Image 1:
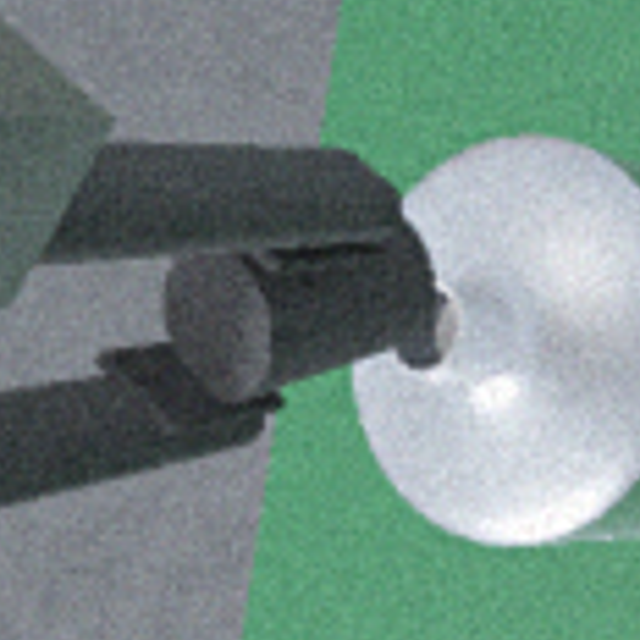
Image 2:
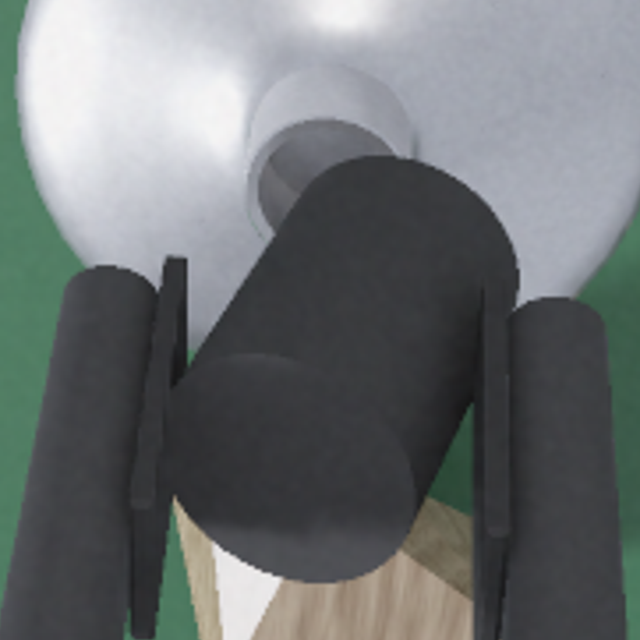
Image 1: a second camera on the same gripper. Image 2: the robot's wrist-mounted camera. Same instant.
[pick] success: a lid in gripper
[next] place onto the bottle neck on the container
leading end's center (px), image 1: (381, 275)
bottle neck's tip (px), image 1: (422, 327)
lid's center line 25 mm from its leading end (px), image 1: (224, 320)
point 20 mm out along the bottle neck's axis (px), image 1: (316, 314)
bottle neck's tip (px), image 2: (326, 193)
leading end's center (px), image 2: (403, 259)
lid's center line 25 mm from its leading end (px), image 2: (290, 458)
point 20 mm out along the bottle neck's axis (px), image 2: (316, 313)
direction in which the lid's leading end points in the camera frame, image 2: [0.39, -0.39, 0.84]
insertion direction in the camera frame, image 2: [0.12, -0.30, 0.95]
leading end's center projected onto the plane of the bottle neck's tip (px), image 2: (404, 188)
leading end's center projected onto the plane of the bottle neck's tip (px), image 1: (443, 285)
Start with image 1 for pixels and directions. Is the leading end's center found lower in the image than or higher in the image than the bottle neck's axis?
higher
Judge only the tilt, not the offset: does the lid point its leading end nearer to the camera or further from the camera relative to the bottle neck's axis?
nearer
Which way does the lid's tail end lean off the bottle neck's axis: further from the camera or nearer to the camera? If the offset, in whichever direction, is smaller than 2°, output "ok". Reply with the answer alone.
further
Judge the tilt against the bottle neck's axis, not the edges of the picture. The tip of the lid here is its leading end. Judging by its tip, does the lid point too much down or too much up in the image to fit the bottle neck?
up
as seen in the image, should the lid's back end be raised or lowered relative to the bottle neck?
it should be raised.
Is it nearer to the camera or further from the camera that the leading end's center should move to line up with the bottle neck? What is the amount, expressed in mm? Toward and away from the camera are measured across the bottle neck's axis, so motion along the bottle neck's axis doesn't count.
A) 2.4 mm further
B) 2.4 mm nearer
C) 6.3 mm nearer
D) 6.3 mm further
A
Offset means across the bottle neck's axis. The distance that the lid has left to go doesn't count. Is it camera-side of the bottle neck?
Yes.
